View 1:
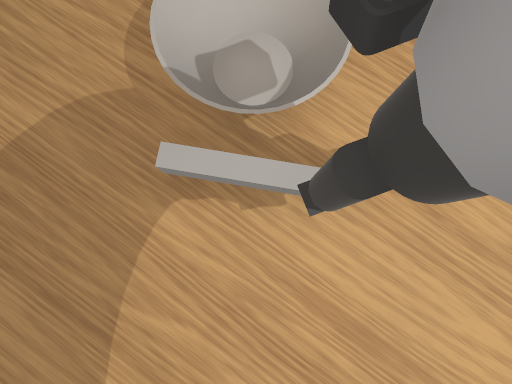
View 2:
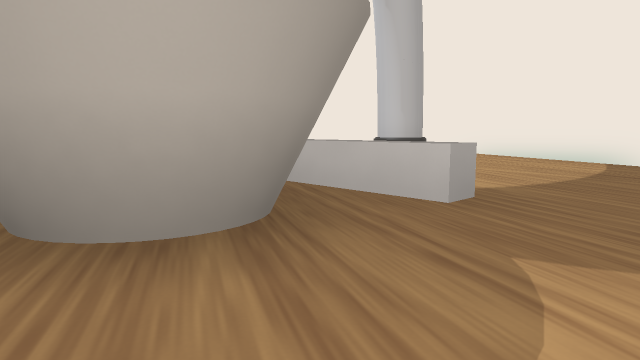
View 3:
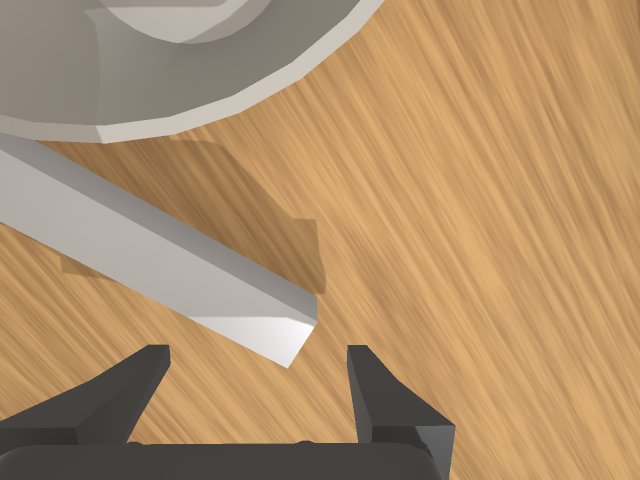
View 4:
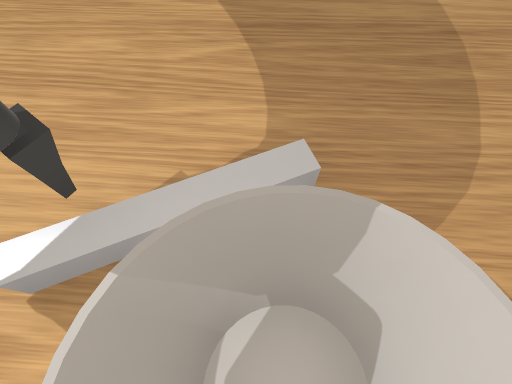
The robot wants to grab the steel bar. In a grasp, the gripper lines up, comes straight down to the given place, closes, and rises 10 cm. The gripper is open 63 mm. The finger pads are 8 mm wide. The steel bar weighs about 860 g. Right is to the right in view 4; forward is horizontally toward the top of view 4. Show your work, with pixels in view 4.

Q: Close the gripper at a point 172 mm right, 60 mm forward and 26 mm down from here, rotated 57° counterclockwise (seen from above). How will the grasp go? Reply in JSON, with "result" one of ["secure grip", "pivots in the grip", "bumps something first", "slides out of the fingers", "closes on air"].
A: Open fingertips: [308, 129] and [349, 204]
Their height above the table: 10 mm
Way in: clear.
Between the pads: nothing. They close 8 mm to the side of it.
Answer: {"result": "closes on air"}
